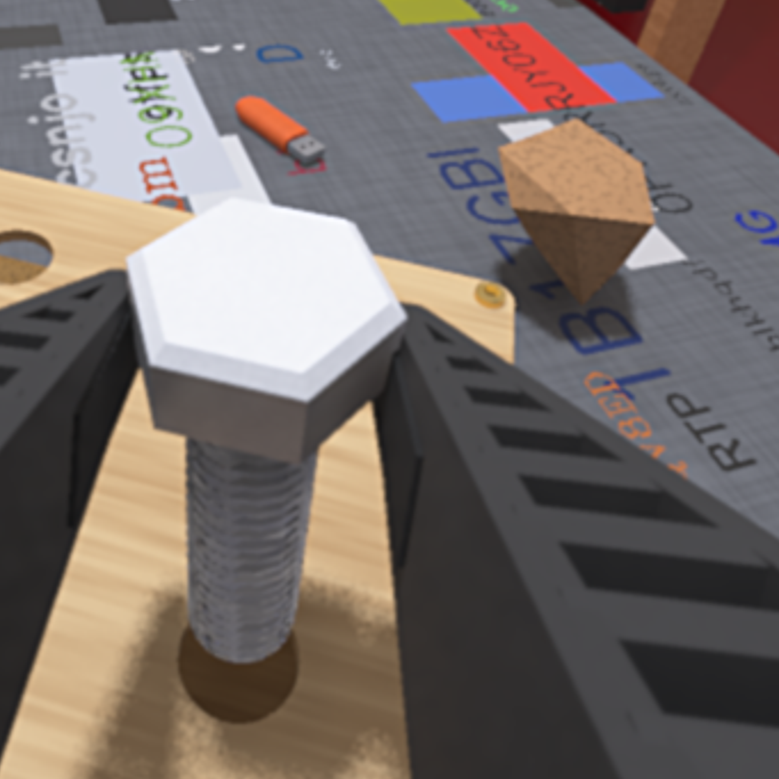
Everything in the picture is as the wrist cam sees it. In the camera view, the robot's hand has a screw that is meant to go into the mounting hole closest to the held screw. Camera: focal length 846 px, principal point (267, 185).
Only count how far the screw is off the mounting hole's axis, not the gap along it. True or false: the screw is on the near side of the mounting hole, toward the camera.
False
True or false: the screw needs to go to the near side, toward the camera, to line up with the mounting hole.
True
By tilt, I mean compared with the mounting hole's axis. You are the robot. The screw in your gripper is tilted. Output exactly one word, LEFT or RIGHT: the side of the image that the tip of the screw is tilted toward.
RIGHT
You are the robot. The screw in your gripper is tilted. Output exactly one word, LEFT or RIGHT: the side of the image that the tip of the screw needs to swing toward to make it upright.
LEFT
